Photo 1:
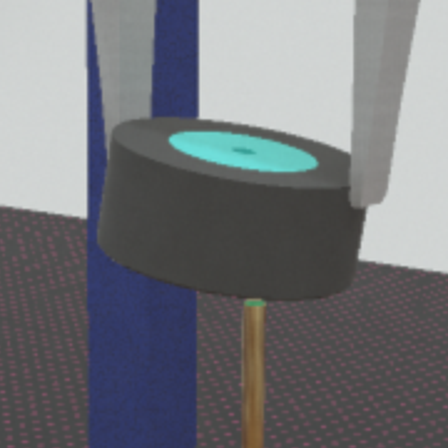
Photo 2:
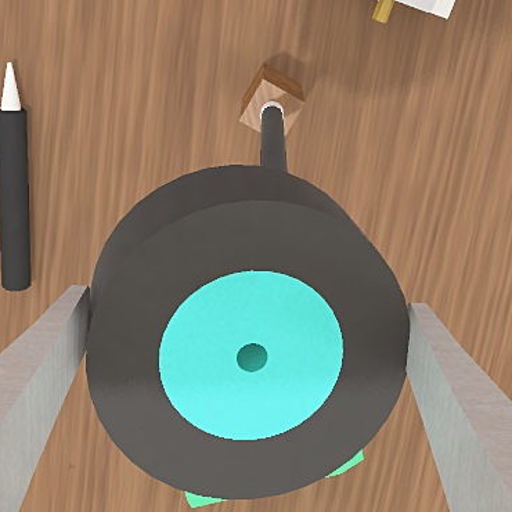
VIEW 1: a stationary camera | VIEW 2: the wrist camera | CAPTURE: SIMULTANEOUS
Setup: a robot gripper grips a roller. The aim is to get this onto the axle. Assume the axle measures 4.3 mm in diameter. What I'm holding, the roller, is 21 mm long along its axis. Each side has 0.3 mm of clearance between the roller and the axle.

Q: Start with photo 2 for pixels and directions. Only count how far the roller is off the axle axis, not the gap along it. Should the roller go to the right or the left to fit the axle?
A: It should go to the right.
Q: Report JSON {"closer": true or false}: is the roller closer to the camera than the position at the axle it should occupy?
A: {"closer": true}
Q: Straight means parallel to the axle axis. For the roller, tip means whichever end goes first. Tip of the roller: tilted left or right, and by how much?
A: Left by 9°
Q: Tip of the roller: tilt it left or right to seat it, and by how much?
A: Right by 9°
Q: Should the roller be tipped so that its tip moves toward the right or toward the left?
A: Its tip should move toward the right.
